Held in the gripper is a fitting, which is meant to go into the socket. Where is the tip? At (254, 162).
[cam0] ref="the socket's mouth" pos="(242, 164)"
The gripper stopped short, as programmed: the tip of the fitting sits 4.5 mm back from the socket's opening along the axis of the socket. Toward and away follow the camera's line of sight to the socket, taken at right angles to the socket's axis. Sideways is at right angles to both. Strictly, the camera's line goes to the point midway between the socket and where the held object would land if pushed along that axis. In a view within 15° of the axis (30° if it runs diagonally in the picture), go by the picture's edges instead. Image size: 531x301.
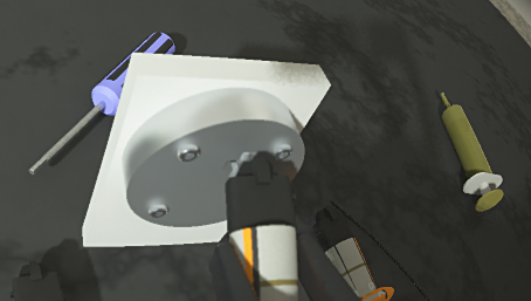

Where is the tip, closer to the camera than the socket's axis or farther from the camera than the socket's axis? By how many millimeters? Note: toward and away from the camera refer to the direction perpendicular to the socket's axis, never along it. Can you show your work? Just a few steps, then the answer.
Tip at (254, 162), socket at (242, 164)
Gap along the axis ≈ 4.5 mm
Pushed straight in, it lands at (250, 151)
Its miss has a component of 9.6 px closer to the camera
Scale that way ≈ 1.6 px/mm
Offset = 9.6 / 1.6 = 6.0 mm
So: closer, 6.0 mm
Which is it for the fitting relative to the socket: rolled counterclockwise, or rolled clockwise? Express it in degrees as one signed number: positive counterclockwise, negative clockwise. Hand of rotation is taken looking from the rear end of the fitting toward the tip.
10
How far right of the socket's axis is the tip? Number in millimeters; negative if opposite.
4.1
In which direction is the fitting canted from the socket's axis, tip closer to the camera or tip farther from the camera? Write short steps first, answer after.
If it were straight, the fitting would be seen about 60° from end-on
It's seen about 67° from end-on
Its rear end leans 67 - 60 = 7° farther from the camera, so its tip points closer to the camera
So: closer
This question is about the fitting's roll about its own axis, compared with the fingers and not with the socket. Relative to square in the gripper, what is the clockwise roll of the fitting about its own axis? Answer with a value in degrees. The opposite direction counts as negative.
-7
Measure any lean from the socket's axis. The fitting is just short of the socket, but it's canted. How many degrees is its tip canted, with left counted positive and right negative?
-11°
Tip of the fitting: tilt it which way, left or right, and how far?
11° to the left
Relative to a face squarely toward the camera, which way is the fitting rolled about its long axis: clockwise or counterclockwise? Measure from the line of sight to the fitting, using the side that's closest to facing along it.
clockwise
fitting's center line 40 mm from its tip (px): (266, 291)
